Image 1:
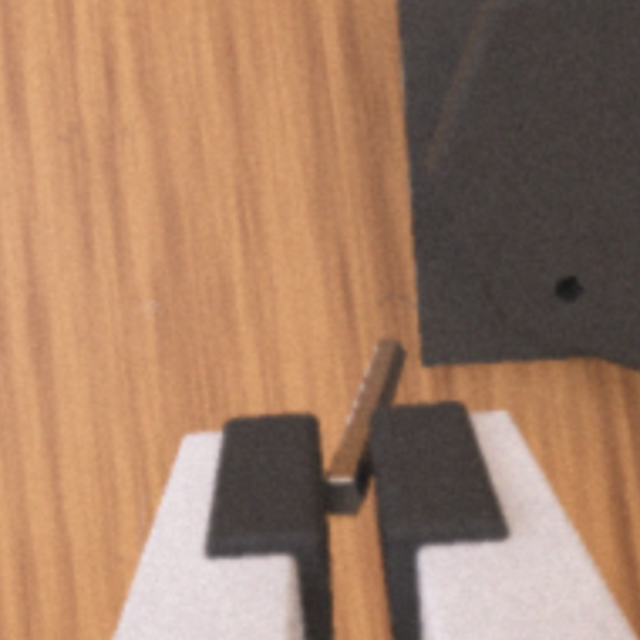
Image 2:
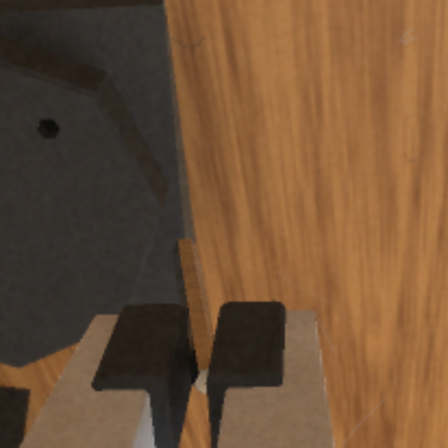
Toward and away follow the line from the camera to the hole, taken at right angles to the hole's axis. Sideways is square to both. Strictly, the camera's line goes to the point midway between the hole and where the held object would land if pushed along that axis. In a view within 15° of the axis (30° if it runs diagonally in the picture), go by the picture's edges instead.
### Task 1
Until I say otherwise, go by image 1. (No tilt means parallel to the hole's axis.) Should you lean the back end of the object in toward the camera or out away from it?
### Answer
away

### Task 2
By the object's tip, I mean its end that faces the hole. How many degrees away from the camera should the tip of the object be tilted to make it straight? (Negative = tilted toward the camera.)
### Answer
-4.9°

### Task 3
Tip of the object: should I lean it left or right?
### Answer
Left.

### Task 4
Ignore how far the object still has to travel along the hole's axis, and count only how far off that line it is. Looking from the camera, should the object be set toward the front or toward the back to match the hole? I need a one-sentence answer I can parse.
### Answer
It should be set toward the back.

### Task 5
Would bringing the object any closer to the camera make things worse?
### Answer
Yes

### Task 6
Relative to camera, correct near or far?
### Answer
Far

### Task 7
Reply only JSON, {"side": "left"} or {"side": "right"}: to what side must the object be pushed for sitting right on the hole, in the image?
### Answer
{"side": "right"}

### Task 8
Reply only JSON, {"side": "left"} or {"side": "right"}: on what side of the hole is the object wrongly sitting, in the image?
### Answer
{"side": "left"}
